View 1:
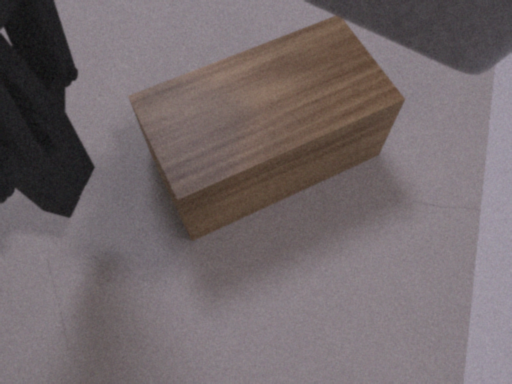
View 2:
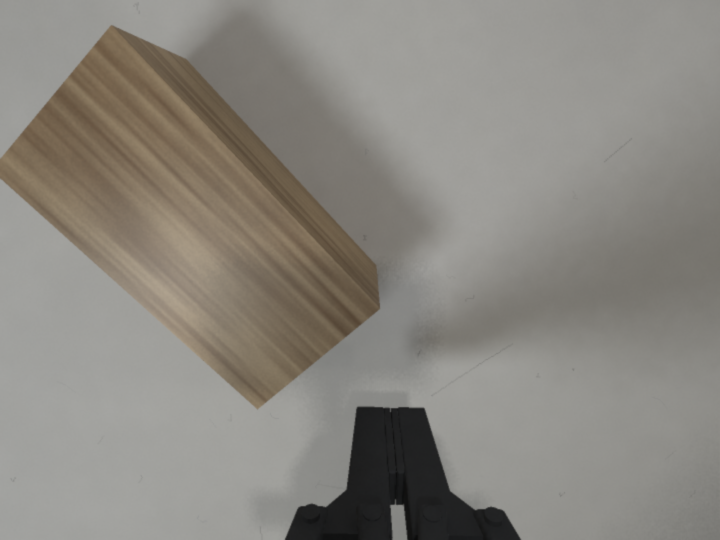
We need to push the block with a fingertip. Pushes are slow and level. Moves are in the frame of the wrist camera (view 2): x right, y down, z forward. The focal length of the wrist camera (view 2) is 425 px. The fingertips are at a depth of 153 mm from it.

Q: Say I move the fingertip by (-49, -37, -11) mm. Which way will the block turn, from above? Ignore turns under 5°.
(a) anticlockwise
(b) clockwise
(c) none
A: b

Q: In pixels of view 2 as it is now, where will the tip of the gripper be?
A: (245, 322)

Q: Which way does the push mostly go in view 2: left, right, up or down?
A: left

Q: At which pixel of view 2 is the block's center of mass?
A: (220, 226)

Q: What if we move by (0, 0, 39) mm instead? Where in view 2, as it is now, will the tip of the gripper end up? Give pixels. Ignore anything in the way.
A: (383, 390)
